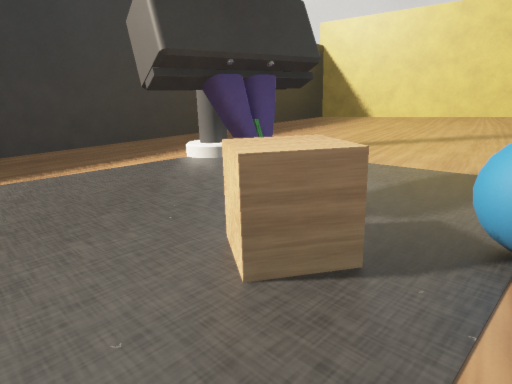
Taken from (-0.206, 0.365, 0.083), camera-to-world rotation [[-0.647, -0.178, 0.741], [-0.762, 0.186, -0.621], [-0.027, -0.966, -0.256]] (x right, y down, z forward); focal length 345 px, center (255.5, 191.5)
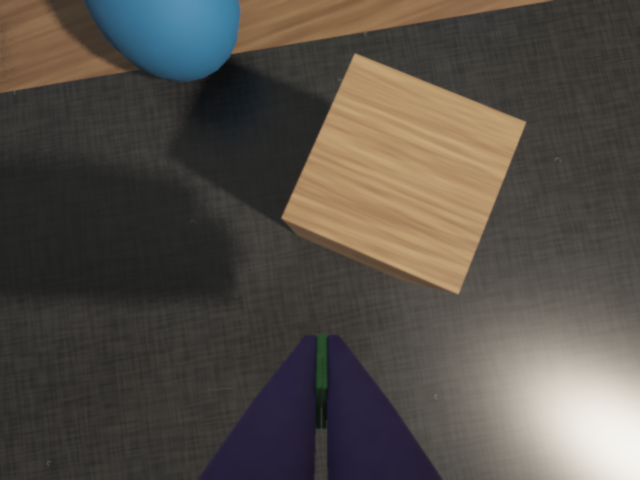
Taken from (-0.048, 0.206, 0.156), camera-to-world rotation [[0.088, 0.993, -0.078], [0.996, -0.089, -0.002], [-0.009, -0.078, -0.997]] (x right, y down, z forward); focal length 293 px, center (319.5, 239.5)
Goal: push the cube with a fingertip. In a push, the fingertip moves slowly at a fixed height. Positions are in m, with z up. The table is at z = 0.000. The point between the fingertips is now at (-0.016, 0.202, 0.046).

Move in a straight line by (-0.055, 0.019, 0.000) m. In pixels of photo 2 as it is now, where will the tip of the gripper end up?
(359, 199)

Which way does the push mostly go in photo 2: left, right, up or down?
up

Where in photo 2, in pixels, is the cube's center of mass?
(385, 192)

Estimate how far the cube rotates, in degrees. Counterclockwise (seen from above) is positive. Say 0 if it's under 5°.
-13

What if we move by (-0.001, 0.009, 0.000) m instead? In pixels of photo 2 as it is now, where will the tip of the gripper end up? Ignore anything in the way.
(345, 348)
